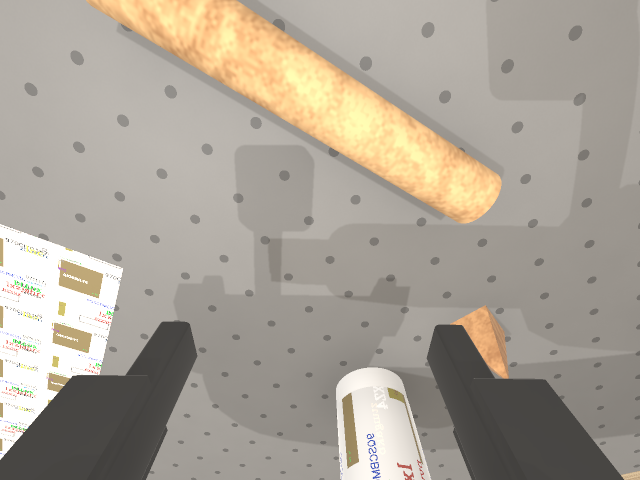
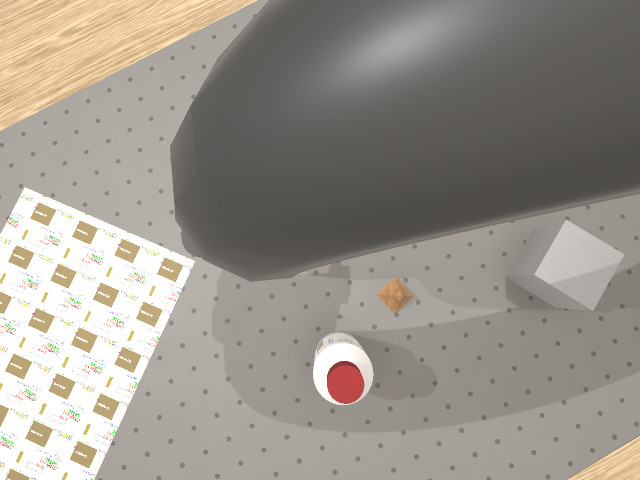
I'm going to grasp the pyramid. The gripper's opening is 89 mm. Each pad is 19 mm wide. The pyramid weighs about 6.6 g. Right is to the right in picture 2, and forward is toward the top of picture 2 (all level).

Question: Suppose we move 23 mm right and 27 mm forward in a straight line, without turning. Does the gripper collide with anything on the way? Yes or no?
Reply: No
